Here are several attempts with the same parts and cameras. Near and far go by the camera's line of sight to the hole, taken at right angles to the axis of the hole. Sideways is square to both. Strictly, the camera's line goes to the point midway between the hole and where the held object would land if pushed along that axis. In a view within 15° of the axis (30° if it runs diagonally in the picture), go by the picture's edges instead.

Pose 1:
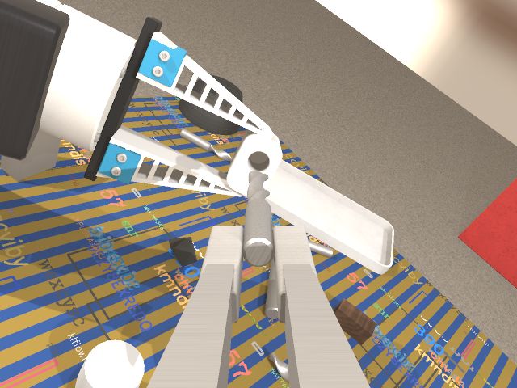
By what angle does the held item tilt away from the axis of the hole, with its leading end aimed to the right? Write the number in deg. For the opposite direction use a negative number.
0

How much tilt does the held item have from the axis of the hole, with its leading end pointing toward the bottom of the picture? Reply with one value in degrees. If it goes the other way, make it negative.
0

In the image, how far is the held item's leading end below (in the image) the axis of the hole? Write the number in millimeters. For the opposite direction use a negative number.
0
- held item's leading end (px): x=258, y=176
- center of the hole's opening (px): x=258, y=162
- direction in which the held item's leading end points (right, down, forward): [0.00, -0.31, 0.95]

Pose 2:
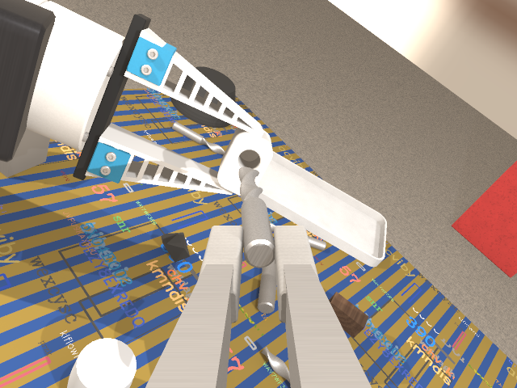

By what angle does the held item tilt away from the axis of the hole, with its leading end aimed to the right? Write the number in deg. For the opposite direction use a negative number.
-3

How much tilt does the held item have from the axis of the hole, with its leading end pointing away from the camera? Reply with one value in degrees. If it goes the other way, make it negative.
0

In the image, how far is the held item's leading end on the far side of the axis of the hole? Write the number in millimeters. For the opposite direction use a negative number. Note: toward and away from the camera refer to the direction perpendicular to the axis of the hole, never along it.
-2
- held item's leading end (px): x=248, y=172
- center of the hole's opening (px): x=249, y=160
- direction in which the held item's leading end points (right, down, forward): [-0.06, -0.34, 0.94]

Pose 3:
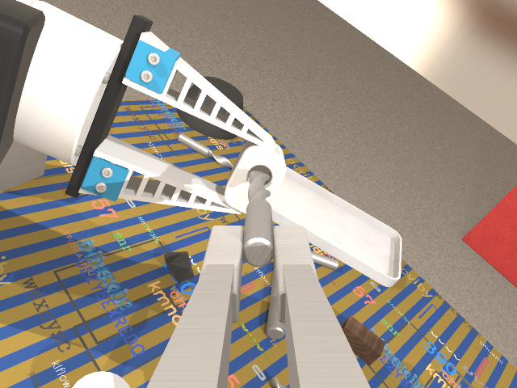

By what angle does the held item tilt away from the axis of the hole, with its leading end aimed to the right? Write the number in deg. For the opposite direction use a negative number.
0

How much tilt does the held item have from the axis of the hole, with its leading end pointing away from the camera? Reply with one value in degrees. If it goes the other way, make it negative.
0

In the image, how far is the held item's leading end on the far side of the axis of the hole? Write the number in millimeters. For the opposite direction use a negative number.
-1
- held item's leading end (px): x=259, y=176
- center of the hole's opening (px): x=259, y=177
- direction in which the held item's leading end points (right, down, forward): [0.01, -0.32, 0.95]

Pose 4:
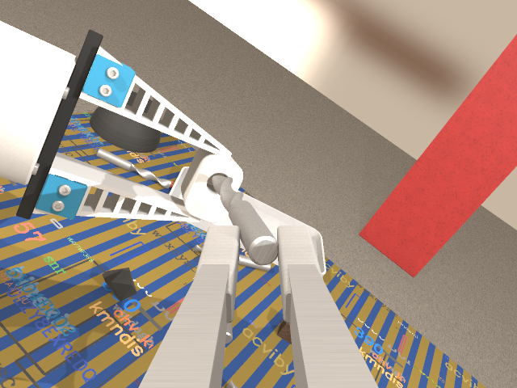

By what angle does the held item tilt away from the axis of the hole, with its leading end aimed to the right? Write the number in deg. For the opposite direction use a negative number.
0

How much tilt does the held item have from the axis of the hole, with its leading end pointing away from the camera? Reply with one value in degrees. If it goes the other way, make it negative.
0

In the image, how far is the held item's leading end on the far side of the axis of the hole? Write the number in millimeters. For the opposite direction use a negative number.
-4
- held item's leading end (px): x=221, y=180
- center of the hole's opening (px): x=218, y=184
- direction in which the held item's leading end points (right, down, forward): [-0.23, -0.28, 0.93]

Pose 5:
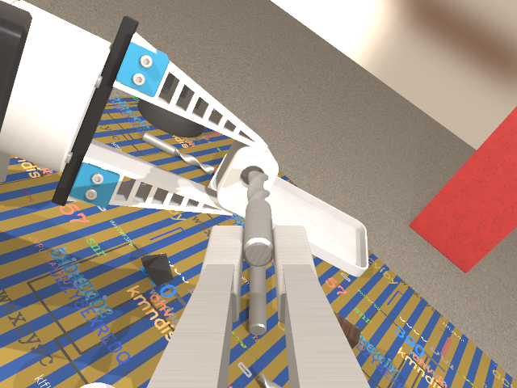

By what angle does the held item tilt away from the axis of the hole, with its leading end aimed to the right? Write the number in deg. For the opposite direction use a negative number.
6

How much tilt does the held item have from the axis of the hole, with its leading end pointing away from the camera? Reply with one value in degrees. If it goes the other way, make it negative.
3

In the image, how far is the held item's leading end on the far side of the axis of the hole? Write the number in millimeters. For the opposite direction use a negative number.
-1
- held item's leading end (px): x=258, y=176
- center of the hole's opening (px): x=252, y=178
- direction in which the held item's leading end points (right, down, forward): [0.00, -0.31, 0.95]

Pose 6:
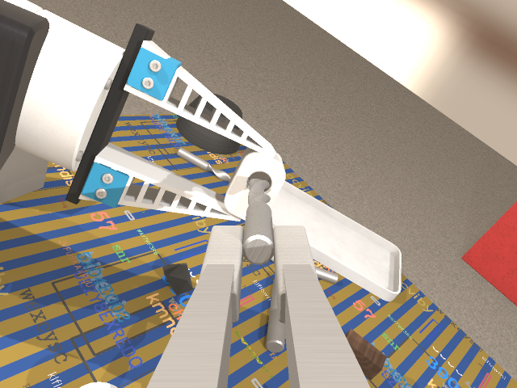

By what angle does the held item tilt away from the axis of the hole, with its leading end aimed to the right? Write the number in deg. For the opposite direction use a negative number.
0

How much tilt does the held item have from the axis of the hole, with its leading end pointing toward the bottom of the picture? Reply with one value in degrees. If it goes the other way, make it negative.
1

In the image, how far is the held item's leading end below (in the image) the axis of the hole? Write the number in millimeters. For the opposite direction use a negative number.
0
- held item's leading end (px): x=259, y=183
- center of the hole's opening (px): x=259, y=183
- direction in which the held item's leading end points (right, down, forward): [0.01, -0.26, 0.96]
